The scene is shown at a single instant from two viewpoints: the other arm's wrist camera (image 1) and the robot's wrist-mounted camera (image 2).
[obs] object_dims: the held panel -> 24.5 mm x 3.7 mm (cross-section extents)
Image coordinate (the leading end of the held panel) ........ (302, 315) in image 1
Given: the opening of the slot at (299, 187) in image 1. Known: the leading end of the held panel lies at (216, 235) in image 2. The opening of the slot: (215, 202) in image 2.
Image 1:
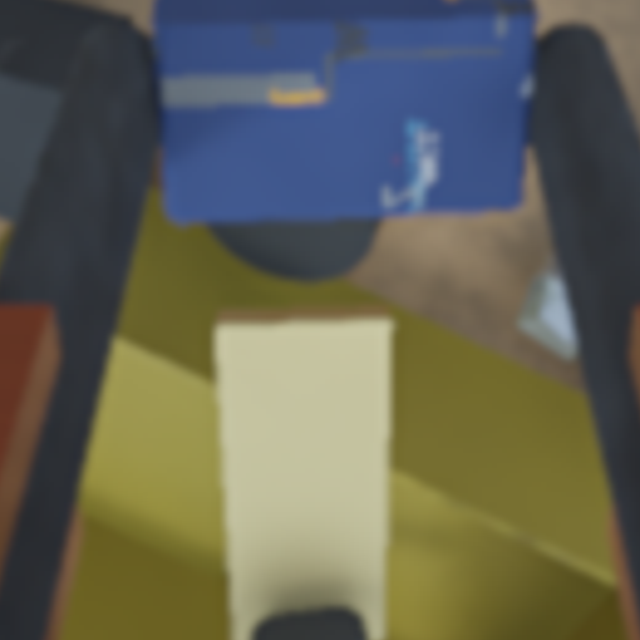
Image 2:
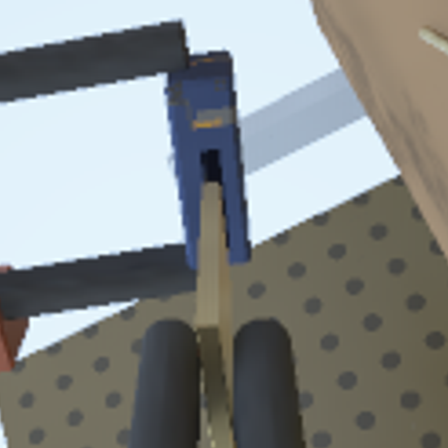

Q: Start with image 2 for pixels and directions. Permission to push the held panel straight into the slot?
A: Yes. It's lined up and straight, so guide it straight in.

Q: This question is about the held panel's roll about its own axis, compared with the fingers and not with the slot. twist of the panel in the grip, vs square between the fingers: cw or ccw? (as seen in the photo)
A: ccw

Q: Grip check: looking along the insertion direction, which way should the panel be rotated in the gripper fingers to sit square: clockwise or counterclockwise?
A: Clockwise
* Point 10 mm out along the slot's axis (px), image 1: (300, 248)
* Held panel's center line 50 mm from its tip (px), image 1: (307, 562)
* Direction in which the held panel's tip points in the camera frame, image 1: [0.00, -0.87, -0.50]
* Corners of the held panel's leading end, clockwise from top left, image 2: (202, 183), (219, 181), (231, 285), (214, 287)
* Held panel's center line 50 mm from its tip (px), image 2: (216, 342)
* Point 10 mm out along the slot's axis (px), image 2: (215, 217)
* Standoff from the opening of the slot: 22.0 mm
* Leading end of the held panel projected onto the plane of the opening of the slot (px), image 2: (216, 201)
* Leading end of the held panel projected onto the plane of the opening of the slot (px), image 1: (300, 186)
